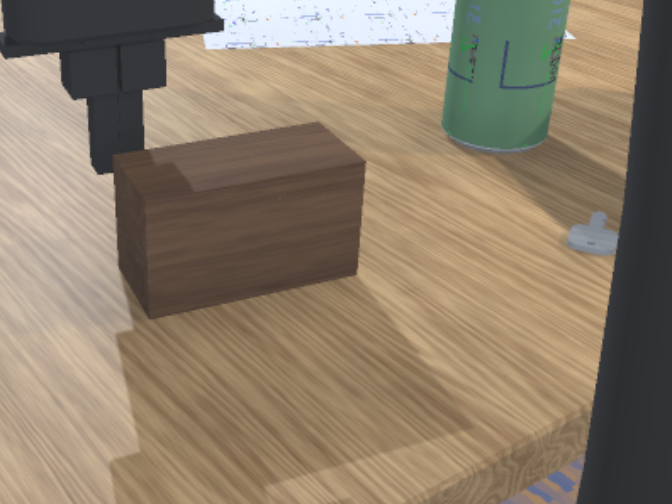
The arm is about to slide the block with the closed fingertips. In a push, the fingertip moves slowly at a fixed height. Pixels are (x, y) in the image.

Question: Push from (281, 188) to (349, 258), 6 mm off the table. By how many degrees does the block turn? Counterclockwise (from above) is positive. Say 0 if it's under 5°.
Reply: -42
